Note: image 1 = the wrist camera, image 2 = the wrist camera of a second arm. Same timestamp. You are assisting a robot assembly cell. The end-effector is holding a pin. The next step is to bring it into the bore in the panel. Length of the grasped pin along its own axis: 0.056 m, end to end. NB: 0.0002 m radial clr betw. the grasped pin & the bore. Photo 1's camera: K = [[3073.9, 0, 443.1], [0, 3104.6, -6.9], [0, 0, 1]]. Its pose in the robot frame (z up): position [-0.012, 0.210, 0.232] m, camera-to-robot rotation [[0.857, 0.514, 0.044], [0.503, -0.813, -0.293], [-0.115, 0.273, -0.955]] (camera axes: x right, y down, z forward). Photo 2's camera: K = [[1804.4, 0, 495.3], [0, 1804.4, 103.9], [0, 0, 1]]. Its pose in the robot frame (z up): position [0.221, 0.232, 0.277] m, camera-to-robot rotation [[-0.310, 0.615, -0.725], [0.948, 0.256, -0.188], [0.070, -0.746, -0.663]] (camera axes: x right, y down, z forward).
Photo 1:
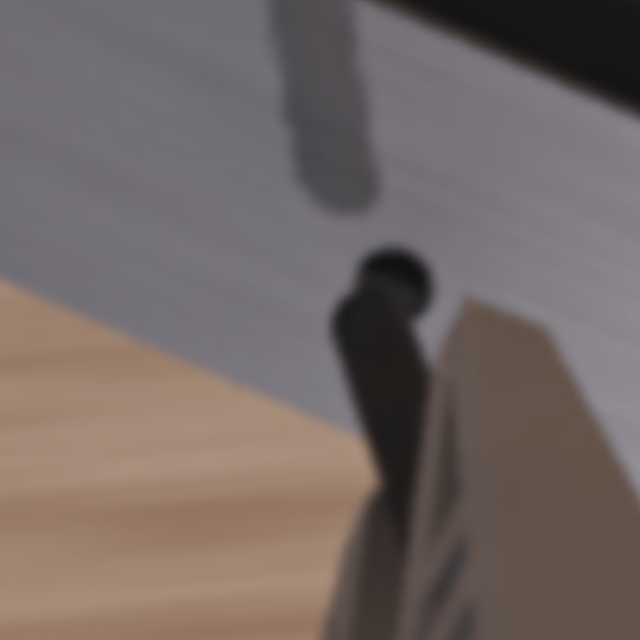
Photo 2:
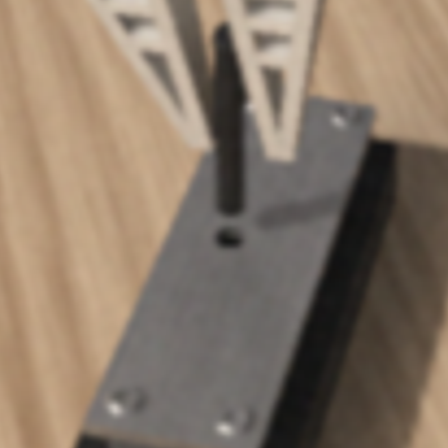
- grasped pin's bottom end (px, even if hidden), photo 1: [368, 320]
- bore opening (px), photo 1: [393, 286]
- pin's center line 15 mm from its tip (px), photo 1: [400, 410]
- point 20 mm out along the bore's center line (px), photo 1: [353, 399]
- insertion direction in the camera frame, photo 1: [0.11, -0.27, 0.96]
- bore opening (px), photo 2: [230, 237]
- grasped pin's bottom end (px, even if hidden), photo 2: [230, 206]
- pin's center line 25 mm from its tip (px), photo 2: [230, 136]
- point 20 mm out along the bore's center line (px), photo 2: [227, 160]
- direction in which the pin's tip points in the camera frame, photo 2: [-0.12, 0.54, 0.83]
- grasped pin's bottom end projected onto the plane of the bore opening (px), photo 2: [231, 234]
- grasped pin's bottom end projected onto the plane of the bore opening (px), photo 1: [383, 281]

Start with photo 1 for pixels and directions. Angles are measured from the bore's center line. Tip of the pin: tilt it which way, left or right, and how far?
15° to the right

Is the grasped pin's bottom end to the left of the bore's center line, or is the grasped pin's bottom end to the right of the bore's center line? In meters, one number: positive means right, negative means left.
-0.0008

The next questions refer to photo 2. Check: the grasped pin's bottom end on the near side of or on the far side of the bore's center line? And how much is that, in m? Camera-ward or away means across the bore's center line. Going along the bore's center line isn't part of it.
0.0008 m to the far side
